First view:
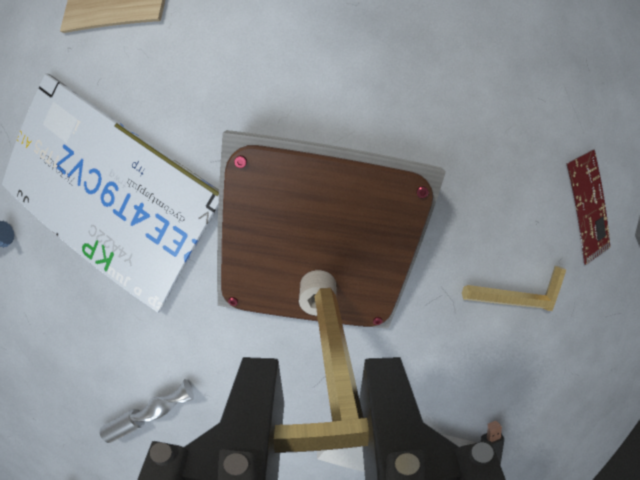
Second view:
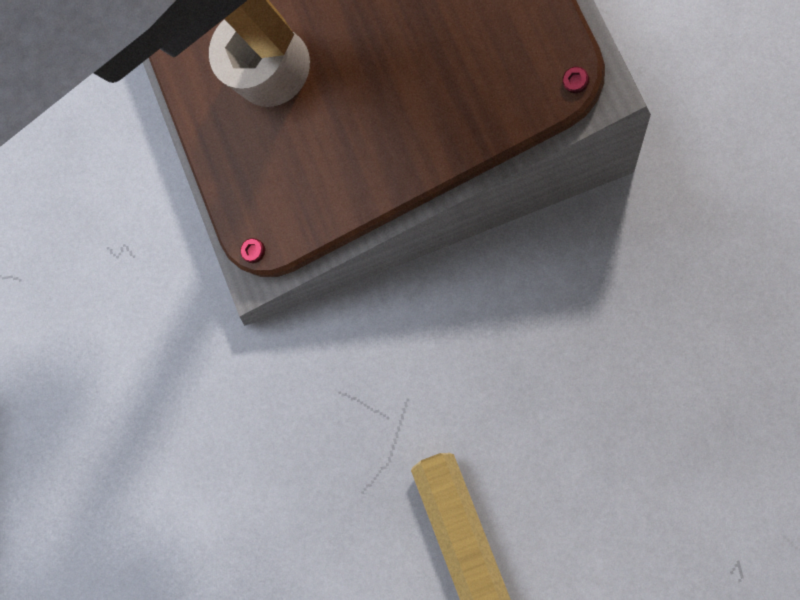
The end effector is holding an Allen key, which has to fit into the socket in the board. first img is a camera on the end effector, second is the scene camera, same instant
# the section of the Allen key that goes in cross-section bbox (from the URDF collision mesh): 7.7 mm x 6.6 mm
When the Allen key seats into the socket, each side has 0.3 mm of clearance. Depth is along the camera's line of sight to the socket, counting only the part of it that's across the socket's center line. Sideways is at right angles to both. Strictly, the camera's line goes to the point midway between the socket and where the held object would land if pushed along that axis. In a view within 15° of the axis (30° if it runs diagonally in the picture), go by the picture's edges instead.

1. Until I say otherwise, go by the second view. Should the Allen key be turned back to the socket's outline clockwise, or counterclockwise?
clockwise
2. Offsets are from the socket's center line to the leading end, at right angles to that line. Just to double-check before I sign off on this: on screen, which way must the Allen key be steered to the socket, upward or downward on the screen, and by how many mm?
Downward, 3.9 mm
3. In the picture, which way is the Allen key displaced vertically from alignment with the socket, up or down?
Up
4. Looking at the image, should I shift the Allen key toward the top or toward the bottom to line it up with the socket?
Shift it toward the bottom of the image.
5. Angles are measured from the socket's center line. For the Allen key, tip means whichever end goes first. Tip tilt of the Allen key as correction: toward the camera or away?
As correction, the tip should be tilted 7° toward the camera.
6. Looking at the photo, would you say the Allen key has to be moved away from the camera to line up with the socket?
Yes
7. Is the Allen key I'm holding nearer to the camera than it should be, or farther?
It's nearer than it should be.
